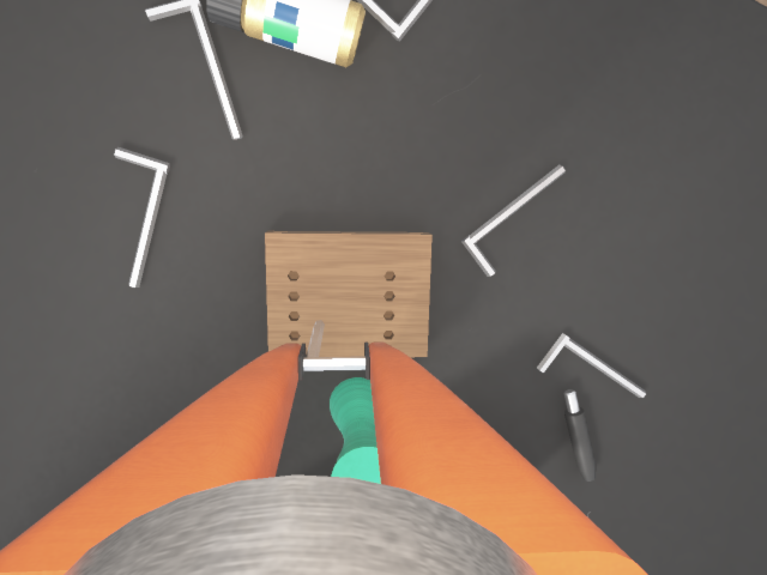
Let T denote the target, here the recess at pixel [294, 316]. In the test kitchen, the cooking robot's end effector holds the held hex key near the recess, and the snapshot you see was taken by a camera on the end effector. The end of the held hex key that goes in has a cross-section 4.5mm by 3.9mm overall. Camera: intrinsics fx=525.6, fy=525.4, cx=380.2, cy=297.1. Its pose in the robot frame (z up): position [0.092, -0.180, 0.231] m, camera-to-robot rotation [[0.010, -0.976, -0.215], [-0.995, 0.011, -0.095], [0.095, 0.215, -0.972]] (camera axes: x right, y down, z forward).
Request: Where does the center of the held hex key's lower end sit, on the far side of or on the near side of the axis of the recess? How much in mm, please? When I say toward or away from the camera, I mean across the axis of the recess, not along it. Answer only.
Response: far side, 2 mm
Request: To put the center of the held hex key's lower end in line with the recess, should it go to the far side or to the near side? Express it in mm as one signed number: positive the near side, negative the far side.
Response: 2
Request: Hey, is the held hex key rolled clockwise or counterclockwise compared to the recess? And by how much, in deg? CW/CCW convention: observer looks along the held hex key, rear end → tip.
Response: Hard to tell from this view: probably between 4° clockwise and 23° counterclockwise. I'd look again from closer, or from another side.
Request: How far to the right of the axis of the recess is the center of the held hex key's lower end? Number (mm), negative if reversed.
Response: 11
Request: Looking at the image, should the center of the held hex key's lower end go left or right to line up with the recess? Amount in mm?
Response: left, 11 mm
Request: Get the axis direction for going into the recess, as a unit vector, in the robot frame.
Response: [0.00, 0.00, -1.00]
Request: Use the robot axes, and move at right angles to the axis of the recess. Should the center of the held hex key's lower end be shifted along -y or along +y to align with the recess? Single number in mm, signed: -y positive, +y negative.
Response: -11
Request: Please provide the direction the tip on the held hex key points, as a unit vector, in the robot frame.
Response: [-0.01, -0.04, -1.00]
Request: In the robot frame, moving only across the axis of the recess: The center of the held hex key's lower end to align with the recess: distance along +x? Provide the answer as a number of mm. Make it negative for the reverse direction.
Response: 4
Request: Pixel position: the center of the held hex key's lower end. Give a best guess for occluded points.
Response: (319, 324)
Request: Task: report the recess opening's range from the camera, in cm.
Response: 22.8 cm
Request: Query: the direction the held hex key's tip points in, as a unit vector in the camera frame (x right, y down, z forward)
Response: [-0.06, -0.20, 0.98]
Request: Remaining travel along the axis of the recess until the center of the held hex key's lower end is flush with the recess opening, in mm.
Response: Unclear when looking along the axis: about 0 to 17 mm. A side view would help.
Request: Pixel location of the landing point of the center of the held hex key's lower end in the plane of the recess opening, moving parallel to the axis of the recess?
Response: (319, 324)
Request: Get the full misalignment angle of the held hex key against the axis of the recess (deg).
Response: 2°
